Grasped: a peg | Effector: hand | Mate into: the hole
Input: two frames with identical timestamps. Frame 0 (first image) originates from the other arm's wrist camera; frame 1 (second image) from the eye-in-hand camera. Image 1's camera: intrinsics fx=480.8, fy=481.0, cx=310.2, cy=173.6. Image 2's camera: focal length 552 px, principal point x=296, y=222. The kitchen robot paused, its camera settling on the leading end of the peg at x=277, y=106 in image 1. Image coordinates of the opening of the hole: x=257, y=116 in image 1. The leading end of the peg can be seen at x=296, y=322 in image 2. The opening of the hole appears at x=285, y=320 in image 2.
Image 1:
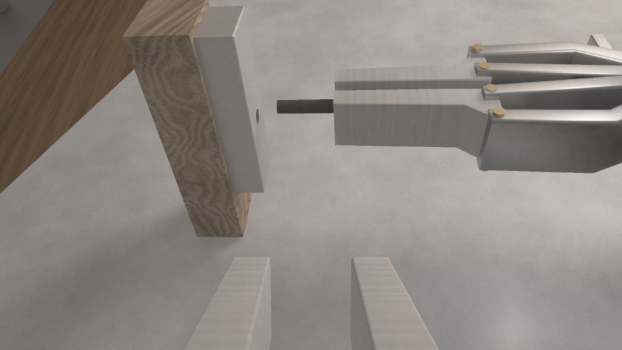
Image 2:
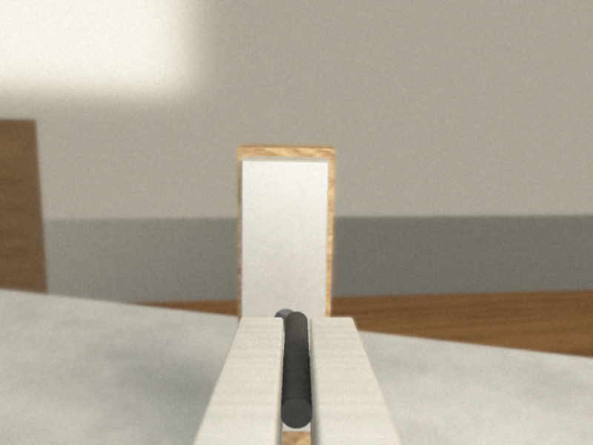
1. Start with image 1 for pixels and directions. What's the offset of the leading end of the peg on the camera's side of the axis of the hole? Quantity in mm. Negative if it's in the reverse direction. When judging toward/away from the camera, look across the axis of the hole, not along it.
-0.6
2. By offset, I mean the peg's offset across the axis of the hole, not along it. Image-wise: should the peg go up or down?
Down
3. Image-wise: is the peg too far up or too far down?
Too far up
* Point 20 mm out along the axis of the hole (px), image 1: x=301, y=116
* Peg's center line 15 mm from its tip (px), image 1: x=310, y=106
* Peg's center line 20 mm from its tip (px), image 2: x=296, y=352
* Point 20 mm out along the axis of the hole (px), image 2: x=284, y=348
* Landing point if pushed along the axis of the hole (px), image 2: x=296, y=310
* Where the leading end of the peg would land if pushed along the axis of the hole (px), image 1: x=257, y=107
